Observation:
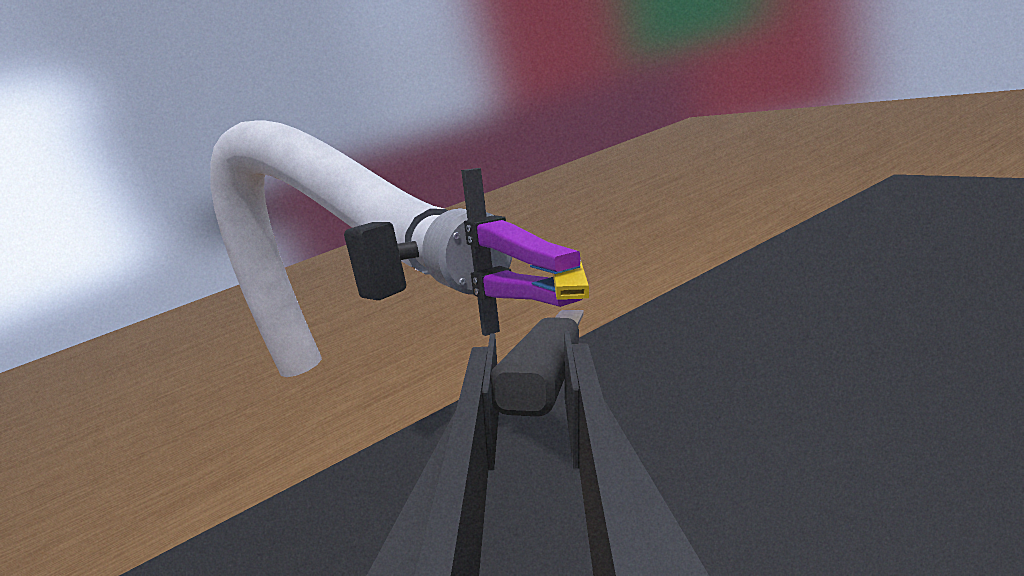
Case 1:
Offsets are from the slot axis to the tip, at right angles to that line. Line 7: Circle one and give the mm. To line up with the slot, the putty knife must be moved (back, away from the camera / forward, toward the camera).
Forward, toward the camera, 2.7 mm

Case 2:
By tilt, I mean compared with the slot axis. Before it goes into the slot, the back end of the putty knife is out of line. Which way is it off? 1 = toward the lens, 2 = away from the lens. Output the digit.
1

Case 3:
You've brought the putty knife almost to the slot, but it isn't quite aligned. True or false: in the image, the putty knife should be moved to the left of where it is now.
False

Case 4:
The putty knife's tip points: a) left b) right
b

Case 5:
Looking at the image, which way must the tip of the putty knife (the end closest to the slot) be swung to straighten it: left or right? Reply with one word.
left
